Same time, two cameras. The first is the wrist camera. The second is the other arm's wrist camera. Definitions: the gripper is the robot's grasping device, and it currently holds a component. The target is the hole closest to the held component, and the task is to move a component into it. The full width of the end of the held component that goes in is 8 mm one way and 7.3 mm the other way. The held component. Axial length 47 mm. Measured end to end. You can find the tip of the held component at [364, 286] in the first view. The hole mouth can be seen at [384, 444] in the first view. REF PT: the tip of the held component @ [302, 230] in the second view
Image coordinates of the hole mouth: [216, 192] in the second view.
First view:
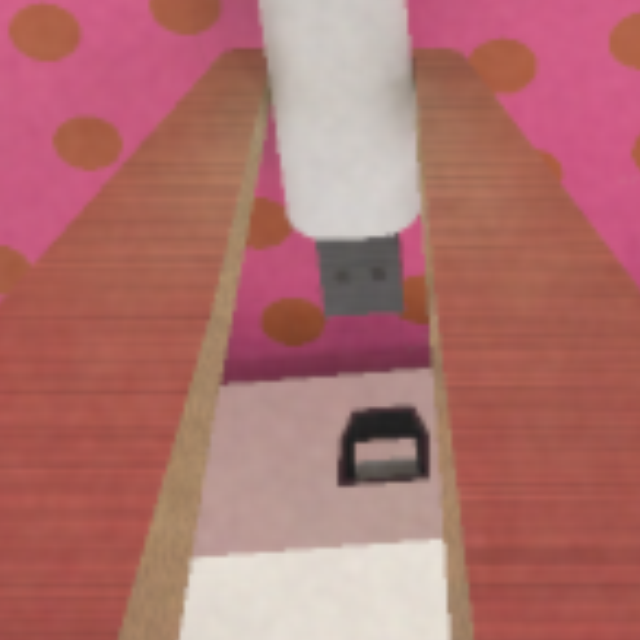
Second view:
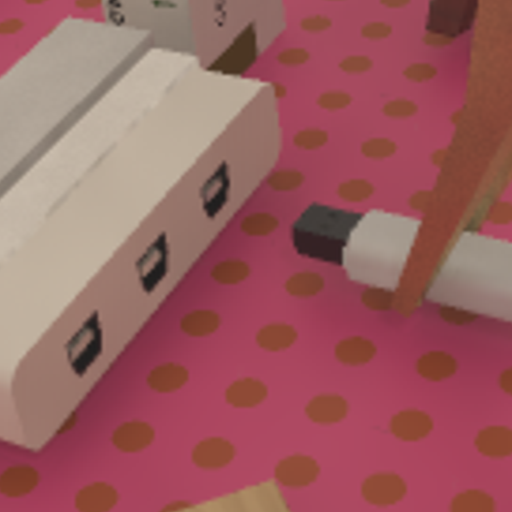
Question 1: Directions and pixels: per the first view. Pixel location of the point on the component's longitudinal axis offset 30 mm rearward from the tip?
[339, 56]
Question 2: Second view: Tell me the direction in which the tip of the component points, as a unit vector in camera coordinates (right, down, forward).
[-0.88, -0.25, 0.41]
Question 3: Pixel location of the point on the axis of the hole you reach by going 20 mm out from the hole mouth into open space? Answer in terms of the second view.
[312, 215]
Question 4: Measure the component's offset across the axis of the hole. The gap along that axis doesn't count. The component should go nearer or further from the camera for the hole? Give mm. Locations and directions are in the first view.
Nearer, 4.2 mm.
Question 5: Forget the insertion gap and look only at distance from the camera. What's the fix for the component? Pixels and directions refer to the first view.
Move it toward the camera.
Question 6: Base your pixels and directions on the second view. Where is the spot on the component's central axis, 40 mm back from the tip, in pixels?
[504, 280]
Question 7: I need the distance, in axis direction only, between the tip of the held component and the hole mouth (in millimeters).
17.6 mm
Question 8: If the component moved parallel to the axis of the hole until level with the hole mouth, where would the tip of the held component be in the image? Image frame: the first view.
[383, 409]
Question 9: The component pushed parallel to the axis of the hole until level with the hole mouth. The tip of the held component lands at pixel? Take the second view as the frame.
[219, 209]
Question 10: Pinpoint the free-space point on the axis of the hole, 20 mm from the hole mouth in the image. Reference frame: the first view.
[362, 302]
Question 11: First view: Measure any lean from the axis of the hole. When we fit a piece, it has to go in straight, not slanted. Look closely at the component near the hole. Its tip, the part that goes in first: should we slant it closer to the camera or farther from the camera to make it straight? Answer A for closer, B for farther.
A
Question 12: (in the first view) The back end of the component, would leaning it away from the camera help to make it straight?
Yes
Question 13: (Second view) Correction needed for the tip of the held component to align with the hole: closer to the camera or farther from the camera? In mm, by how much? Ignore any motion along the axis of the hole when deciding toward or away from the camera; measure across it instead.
closer, 2.9 mm
